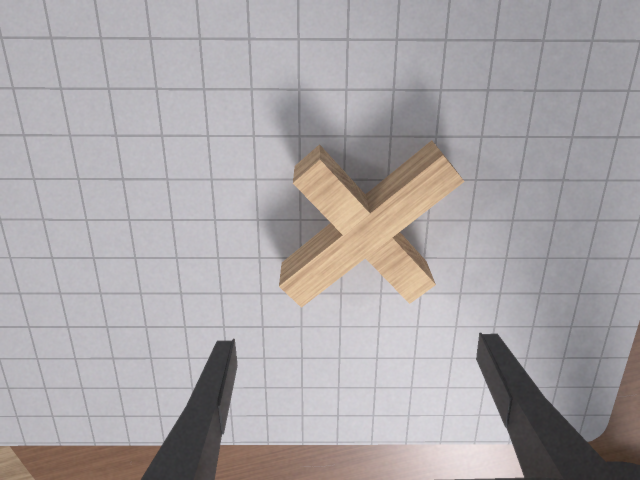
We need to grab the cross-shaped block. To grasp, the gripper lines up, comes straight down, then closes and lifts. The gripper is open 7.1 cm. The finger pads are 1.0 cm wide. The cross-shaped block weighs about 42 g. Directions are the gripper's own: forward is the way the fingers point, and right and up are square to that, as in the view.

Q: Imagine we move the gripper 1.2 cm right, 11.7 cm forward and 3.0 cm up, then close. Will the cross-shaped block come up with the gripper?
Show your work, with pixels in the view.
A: Open fingertips: (289, 143) and (442, 139)
Their height above the table: 0.9 cm
Way in: clear.
The fingers overlap it by 1.6 cm from their tips.
They only catch its edge, so the first finger pushes it aside.
Answer: No.
